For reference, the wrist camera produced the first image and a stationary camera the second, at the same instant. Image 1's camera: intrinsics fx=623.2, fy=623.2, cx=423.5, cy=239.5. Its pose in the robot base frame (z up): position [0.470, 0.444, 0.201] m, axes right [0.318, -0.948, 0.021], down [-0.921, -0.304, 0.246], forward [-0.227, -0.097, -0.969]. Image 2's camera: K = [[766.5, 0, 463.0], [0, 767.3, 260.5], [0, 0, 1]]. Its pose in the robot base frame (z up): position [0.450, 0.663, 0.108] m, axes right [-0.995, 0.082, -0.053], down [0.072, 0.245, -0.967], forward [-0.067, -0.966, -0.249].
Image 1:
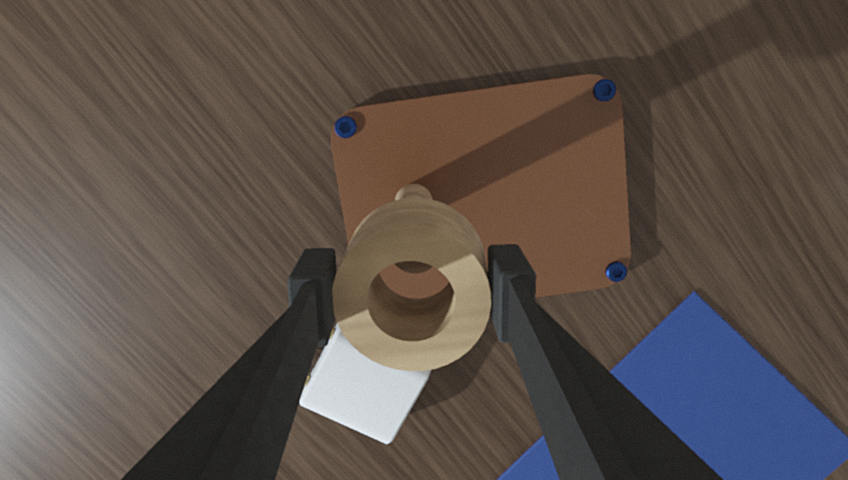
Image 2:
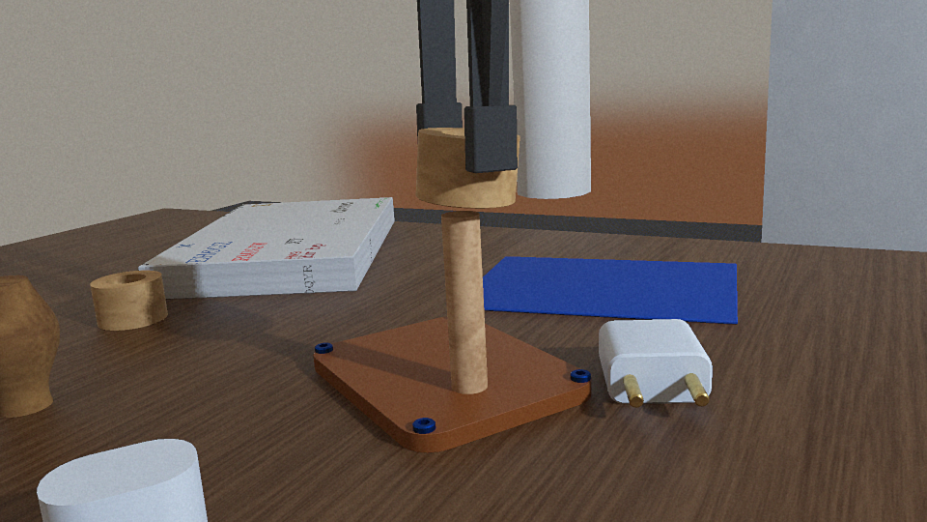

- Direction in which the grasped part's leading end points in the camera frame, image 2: [-0.06, 0.96, 0.26]
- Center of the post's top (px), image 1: (415, 248)
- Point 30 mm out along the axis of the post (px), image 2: (454, 115)
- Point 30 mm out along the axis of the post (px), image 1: (416, 291)
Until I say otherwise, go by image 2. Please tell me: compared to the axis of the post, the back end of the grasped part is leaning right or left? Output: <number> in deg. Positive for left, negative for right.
-6.3
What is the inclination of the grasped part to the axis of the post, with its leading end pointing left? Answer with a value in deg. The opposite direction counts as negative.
6.3
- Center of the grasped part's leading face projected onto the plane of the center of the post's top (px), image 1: (415, 257)
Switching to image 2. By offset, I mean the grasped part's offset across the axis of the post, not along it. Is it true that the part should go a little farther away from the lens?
No
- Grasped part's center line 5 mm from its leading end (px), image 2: (466, 182)
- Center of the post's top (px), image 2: (460, 214)
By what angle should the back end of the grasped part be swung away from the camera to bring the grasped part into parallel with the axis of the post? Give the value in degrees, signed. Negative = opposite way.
0.9
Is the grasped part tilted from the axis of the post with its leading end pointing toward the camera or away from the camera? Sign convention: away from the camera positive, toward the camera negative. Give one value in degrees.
0.9
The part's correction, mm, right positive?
-1.9 mm
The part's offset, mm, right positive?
1.9 mm
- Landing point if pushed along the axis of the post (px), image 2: (466, 213)
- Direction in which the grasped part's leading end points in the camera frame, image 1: [0.04, -0.34, 0.94]
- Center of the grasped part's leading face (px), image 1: (416, 263)
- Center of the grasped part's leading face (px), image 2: (465, 198)
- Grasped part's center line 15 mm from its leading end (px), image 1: (412, 291)
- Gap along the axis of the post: 4.6 mm
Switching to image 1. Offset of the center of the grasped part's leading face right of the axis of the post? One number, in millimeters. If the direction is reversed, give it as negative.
0.1
